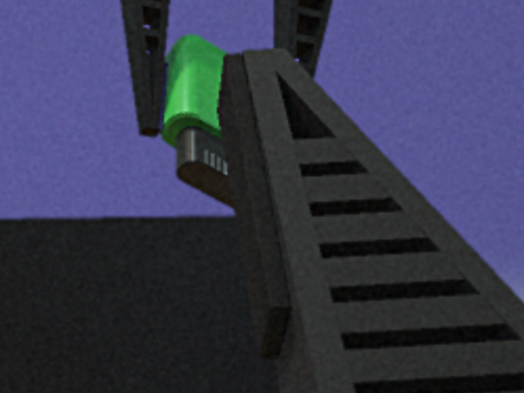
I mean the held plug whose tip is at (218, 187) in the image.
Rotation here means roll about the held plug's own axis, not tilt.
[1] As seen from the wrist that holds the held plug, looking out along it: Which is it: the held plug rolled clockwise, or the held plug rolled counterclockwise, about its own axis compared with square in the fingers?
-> counterclockwise
